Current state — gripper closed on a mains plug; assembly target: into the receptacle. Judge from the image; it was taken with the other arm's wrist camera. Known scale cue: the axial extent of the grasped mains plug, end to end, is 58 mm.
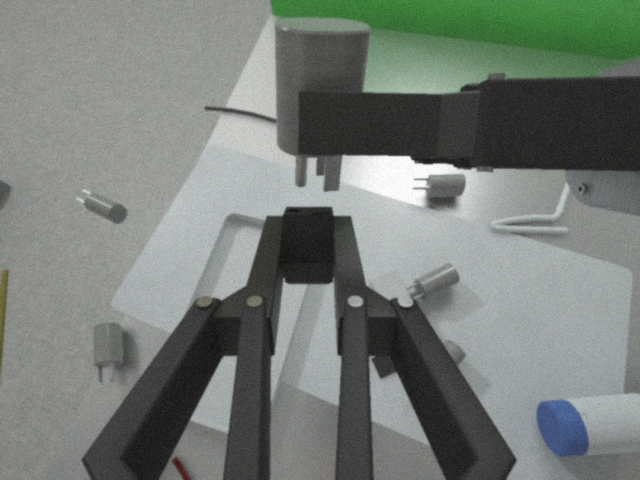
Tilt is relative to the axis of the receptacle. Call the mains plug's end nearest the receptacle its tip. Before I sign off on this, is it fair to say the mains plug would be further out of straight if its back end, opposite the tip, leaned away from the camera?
No
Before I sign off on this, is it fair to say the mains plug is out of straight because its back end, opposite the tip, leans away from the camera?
No
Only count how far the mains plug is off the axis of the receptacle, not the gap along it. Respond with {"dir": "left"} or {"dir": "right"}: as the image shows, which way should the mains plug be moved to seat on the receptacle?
{"dir": "left"}
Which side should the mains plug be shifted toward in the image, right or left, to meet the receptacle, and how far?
Left, 2.6 mm
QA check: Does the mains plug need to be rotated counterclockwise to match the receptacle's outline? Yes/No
No
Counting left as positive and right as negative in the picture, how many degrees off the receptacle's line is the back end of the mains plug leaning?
-3°
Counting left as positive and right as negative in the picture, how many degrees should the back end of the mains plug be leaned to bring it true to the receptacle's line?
3°
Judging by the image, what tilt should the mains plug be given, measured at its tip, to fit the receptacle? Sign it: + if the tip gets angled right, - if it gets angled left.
3°
